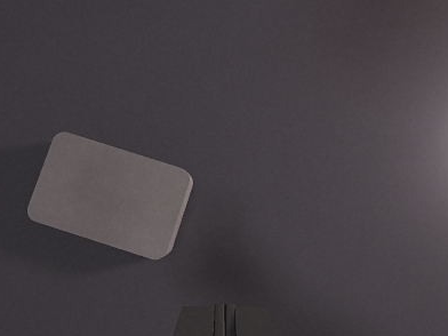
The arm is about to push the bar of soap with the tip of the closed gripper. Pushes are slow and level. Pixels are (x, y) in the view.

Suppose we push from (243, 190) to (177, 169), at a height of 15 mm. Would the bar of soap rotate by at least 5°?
Yes.
